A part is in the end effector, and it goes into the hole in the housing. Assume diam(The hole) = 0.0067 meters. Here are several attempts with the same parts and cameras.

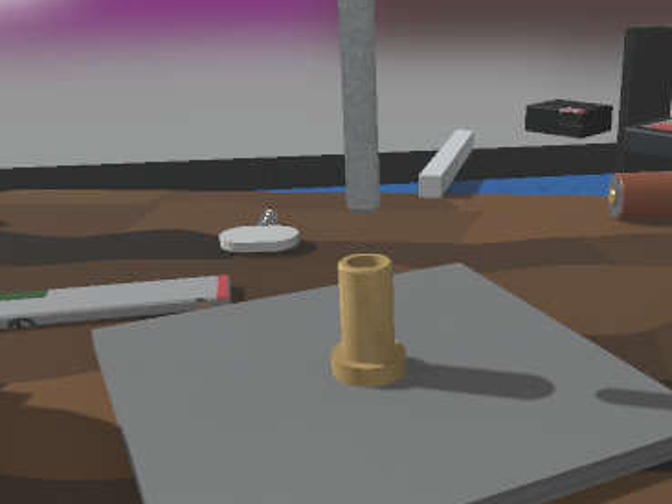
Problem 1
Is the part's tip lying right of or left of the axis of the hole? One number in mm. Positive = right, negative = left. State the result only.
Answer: 0
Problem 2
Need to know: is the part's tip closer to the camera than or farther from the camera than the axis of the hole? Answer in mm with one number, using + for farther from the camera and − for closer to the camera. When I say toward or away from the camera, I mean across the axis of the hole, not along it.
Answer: 0
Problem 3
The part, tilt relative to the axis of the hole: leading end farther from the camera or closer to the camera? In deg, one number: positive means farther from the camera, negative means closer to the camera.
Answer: 0
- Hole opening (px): (365, 261)
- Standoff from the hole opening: 9 mm

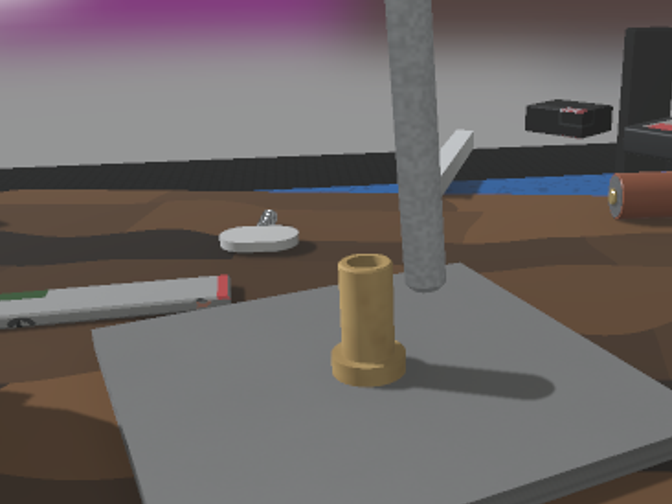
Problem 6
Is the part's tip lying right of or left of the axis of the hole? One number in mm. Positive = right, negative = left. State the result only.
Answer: 9
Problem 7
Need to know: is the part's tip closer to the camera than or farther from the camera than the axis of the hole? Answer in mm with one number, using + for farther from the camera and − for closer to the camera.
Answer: -32
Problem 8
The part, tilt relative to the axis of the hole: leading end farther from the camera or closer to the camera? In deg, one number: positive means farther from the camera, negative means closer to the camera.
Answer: -2
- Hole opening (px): (365, 261)
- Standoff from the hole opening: 7 mm

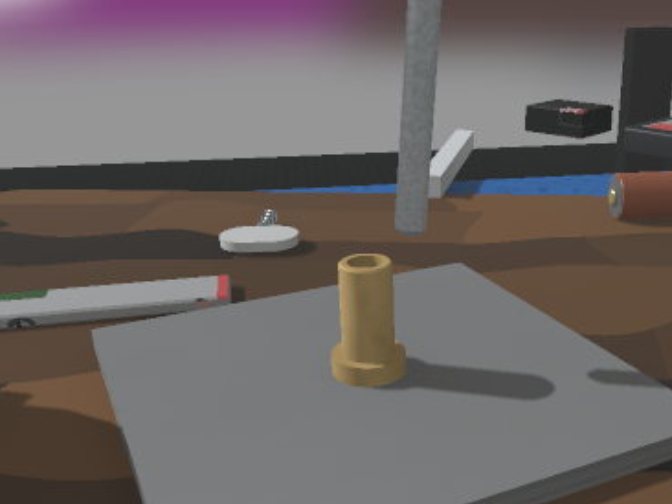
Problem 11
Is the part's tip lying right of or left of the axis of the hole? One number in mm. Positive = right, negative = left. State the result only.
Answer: 8
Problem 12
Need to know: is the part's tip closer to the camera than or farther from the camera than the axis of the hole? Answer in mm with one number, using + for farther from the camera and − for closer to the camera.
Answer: 5
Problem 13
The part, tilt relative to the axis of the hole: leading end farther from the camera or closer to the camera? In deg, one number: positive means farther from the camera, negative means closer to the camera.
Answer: -6
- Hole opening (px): (365, 261)
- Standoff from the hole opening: 3 mm

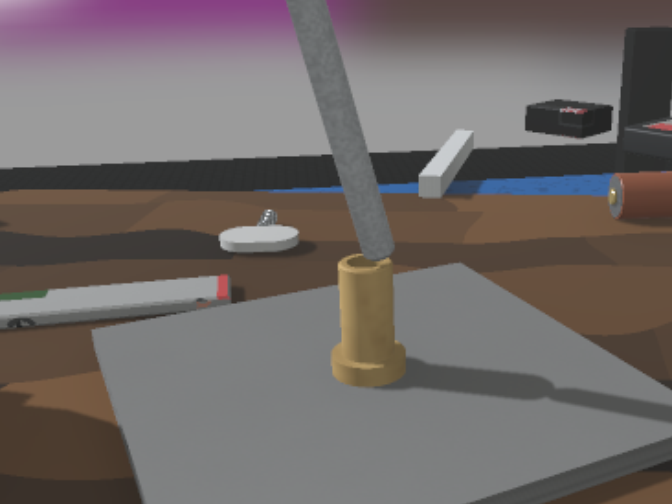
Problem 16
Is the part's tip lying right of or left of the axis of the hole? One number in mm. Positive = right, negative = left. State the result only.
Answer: 3
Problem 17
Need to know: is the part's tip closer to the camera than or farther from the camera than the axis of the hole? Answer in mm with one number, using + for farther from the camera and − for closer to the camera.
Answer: -2
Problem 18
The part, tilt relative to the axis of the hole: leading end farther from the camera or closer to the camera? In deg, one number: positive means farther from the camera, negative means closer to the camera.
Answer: 7
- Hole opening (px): (365, 261)
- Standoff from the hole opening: 2 mm

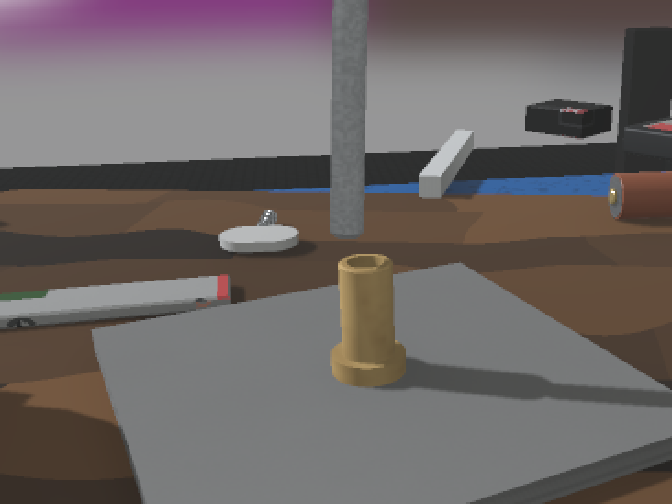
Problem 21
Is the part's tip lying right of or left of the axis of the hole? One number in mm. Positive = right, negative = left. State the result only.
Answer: -3
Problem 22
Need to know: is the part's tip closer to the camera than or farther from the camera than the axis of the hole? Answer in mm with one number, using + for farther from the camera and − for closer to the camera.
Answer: 0
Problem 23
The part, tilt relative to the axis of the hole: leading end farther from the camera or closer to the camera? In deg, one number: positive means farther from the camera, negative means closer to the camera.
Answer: -6
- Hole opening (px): (365, 261)
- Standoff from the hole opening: 5 mm

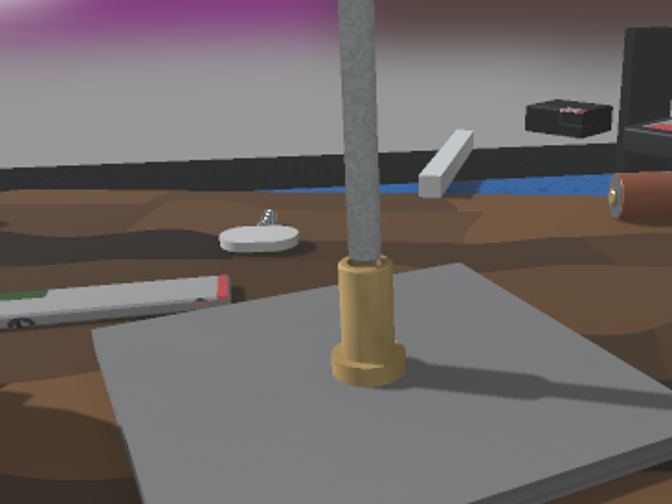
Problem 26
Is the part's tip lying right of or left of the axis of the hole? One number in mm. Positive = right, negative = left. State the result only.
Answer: 0
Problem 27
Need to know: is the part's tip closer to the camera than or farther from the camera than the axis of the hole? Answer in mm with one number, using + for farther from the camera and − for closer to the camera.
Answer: 0
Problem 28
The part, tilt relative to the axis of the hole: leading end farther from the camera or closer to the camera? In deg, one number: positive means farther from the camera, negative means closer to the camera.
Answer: 0
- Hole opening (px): (365, 261)
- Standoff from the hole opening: 0 mm

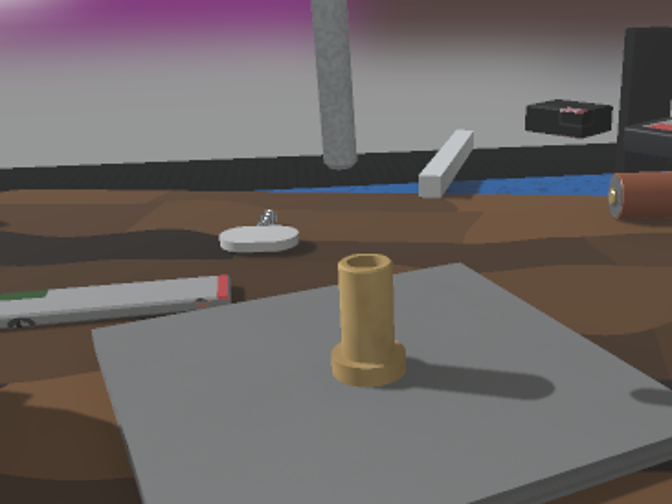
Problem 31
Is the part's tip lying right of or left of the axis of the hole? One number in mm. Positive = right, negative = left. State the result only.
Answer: -4
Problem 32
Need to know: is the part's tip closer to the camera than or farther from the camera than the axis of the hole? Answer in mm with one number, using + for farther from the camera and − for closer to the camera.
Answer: 3
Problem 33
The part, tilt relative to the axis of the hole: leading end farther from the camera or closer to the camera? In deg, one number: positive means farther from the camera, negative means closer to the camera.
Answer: 2
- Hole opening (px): (365, 261)
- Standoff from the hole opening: 16 mm
